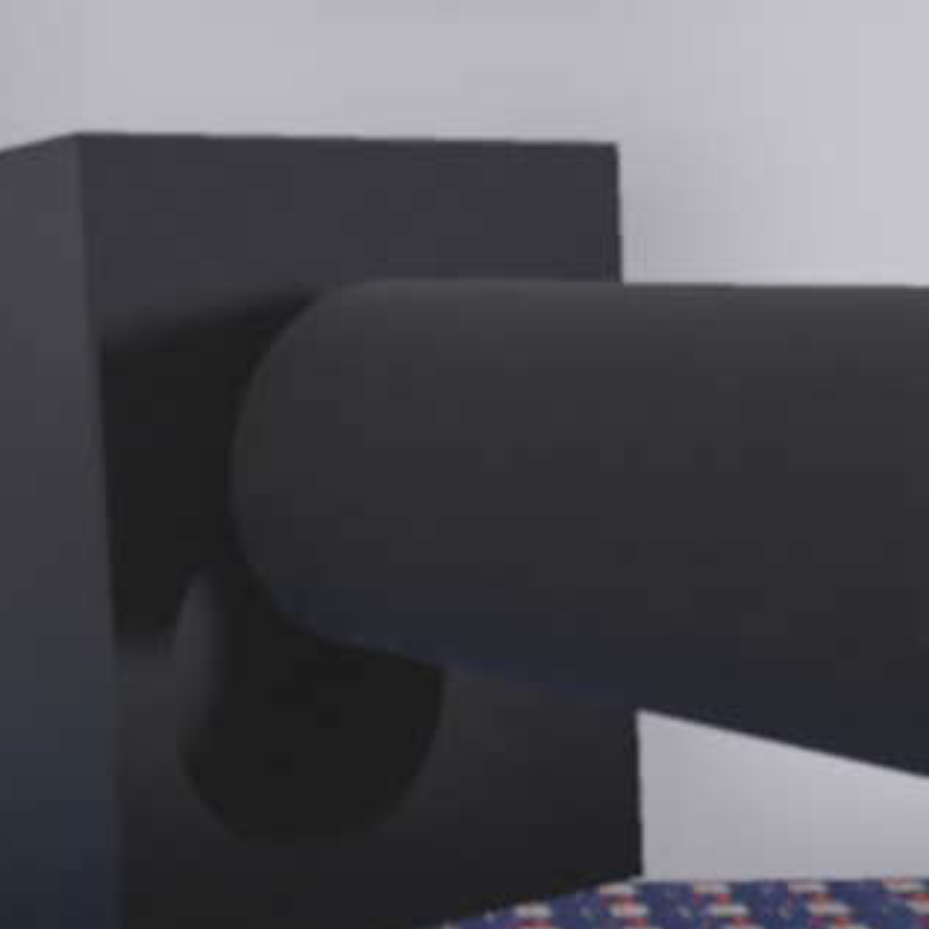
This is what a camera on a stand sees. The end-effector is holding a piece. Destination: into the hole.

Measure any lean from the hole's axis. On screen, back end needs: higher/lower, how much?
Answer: Higher, 5°
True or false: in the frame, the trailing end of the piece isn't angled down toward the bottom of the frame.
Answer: False
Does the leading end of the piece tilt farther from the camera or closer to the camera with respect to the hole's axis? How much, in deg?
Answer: Farther, 3 degrees
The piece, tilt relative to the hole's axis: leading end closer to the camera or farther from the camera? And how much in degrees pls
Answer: Farther, 3 degrees
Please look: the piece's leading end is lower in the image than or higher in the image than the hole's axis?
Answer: Higher
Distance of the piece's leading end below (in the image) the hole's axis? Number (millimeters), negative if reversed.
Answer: -22.4
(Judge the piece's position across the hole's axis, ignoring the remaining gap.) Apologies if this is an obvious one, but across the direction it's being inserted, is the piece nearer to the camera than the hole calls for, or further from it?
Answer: further
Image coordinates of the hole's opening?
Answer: (313, 676)
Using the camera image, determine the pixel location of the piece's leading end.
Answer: (379, 463)
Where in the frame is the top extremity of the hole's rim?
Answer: (322, 493)
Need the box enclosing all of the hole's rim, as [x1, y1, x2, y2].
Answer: [170, 494, 445, 857]
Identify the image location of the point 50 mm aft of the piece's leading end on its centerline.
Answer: (779, 512)
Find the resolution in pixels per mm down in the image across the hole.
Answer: 9.5
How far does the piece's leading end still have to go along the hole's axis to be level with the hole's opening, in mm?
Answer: 4.8 mm
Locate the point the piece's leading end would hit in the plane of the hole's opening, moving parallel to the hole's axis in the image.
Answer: (346, 464)
